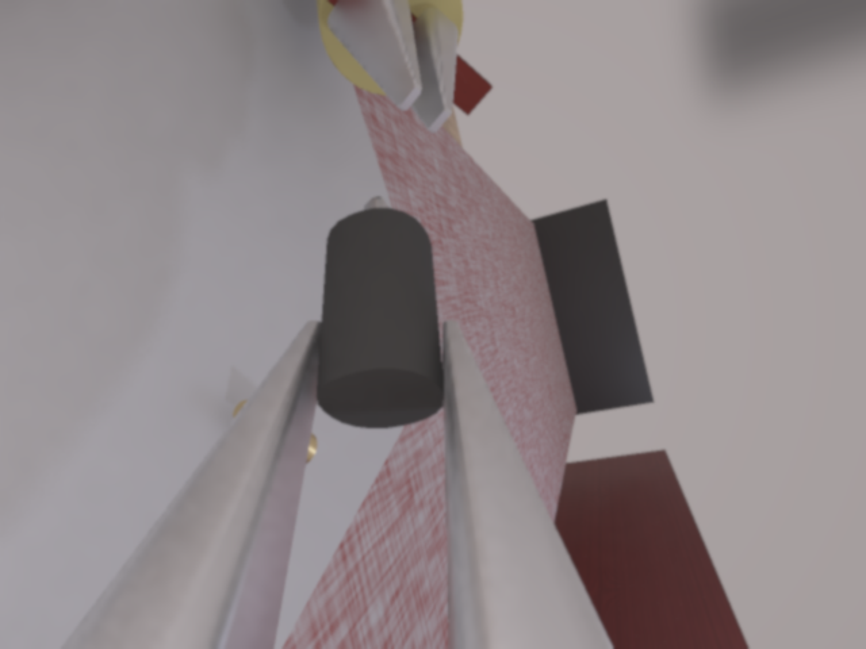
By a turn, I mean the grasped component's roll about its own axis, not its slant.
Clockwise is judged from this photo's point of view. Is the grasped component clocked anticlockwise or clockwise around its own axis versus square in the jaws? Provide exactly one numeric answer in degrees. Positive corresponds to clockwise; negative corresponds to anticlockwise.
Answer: -22.0
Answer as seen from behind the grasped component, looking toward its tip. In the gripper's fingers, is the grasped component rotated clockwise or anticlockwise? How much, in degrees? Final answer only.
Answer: 22.0 deg anticlockwise
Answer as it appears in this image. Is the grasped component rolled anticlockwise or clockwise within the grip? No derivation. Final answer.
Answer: anticlockwise
